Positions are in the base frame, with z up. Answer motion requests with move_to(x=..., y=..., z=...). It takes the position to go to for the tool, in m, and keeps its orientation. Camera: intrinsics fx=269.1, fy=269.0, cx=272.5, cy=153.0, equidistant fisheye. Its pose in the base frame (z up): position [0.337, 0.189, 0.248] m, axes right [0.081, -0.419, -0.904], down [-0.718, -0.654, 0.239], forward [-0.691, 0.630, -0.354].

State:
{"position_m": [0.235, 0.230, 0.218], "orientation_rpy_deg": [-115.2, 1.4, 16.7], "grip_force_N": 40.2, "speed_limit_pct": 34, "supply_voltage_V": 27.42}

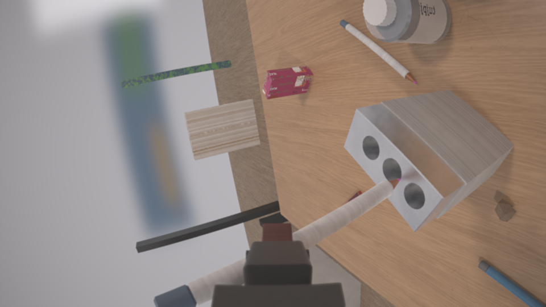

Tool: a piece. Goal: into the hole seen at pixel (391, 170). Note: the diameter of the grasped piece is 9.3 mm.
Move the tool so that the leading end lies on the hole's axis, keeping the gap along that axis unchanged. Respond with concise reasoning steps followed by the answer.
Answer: Now at [0.235, 0.230, 0.218]
Move by [-0.001, 0.008, 0.000]
x: 0.235 - 0.001 = 0.234
y: 0.230 + 0.008 = 0.238
z: 0.218 + 0.000 = 0.218
So: move_to(x=0.234, y=0.238, z=0.218)
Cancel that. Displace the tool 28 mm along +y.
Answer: move_to(x=0.235, y=0.258, z=0.218)
